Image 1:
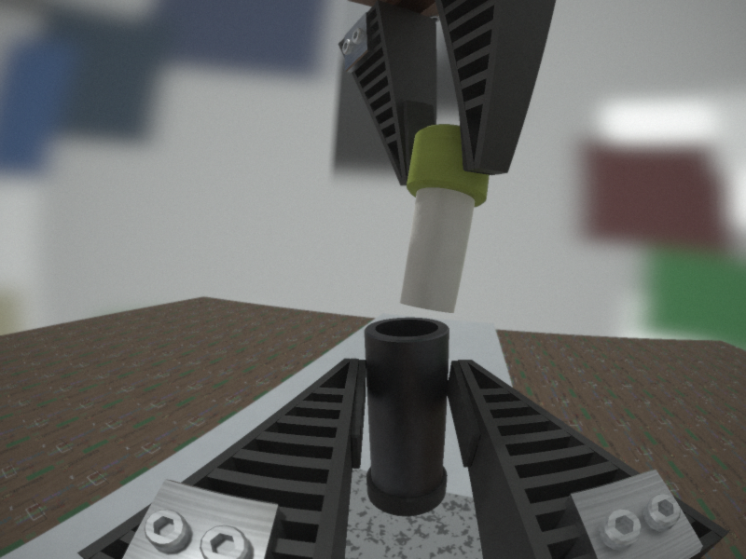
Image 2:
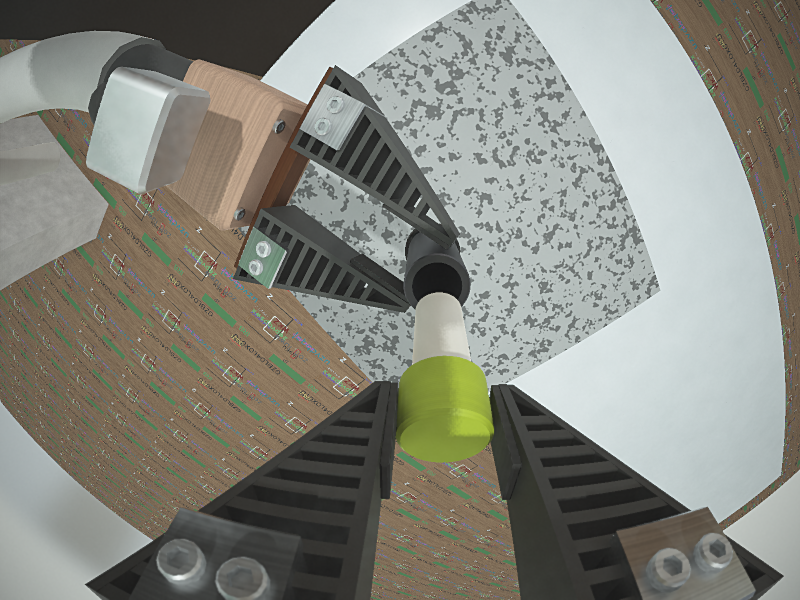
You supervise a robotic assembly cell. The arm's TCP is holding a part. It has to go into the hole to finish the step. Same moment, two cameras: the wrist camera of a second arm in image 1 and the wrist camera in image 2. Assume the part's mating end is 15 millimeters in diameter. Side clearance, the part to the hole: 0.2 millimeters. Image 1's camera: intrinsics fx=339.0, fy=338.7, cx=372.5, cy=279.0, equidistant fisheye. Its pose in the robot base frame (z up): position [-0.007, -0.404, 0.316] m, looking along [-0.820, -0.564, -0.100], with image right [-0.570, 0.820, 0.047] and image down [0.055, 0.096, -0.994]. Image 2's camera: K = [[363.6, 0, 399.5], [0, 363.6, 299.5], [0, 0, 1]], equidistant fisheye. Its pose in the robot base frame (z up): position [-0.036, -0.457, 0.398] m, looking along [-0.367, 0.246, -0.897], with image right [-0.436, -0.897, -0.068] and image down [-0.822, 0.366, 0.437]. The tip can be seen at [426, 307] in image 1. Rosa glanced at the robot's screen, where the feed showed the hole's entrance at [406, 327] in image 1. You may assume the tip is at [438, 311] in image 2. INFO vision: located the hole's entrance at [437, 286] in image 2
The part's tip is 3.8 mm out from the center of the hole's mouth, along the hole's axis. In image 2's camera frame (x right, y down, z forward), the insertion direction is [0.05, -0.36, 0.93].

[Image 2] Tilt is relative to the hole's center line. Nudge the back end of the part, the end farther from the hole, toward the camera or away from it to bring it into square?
Toward the camera

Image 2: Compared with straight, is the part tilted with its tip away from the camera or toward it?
It's tilted with its tip toward the camera.

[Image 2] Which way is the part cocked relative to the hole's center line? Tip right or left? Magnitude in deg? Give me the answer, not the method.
2° right

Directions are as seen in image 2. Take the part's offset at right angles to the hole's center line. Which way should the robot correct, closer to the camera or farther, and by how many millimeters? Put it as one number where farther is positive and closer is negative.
-6.6 mm

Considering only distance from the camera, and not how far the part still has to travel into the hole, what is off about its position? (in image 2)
It is too far from the camera

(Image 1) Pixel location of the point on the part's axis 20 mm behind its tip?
[440, 229]

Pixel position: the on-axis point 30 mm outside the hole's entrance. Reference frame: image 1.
[403, 201]

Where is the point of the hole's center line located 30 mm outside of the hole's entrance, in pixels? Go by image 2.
[442, 329]

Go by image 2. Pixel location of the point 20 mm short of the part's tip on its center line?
[441, 358]

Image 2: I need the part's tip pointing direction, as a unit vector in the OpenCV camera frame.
[0.05, -0.58, 0.81]

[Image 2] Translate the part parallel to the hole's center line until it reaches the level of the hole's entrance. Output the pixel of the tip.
[437, 306]

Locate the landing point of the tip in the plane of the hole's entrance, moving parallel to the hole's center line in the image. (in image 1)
[426, 322]
